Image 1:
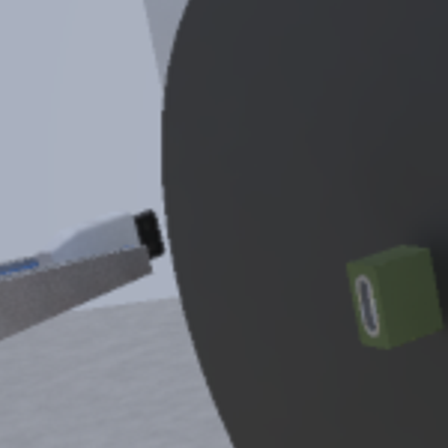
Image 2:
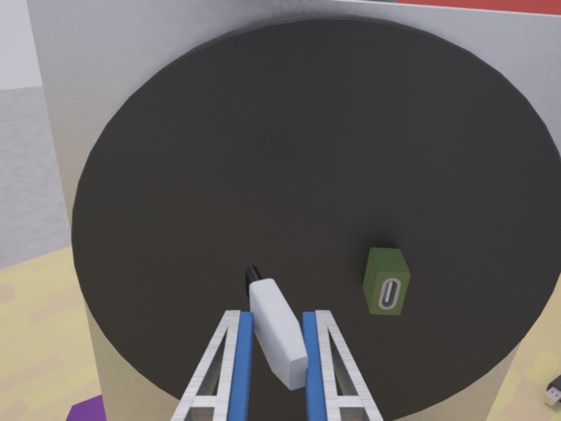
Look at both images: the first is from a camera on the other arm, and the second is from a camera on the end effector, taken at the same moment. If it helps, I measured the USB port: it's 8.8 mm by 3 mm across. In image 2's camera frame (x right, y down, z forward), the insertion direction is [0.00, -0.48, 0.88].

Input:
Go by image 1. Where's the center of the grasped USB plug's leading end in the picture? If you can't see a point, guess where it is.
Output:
(156, 232)

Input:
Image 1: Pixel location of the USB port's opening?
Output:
(367, 305)

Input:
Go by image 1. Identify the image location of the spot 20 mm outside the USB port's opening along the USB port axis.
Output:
(263, 342)

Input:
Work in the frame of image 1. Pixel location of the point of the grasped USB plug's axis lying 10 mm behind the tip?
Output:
(116, 247)

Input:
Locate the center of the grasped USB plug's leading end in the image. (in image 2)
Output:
(250, 280)

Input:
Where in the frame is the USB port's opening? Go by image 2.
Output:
(389, 294)

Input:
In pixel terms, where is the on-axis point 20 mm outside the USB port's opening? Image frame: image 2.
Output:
(409, 352)

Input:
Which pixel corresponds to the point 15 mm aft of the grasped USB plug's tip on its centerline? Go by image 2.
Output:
(275, 328)

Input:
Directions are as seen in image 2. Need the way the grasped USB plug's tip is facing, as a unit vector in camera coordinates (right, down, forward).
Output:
[-0.36, -0.46, 0.81]

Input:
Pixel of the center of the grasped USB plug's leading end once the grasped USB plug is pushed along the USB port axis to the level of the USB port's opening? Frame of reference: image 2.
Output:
(254, 239)

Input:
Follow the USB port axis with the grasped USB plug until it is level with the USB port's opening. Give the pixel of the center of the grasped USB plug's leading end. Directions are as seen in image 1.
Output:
(238, 208)

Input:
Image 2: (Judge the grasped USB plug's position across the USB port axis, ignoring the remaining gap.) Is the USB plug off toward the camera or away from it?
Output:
toward

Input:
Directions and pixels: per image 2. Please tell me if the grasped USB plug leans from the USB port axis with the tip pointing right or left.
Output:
left

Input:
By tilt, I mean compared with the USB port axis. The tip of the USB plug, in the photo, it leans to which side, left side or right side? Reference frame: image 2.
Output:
left

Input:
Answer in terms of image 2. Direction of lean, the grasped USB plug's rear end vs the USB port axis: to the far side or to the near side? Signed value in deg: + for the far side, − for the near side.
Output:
4

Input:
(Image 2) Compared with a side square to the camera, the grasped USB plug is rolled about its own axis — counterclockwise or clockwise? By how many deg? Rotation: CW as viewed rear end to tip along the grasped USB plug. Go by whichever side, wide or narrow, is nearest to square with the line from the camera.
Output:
19° clockwise

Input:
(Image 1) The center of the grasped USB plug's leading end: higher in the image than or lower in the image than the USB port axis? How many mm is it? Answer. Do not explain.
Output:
22.5 mm higher
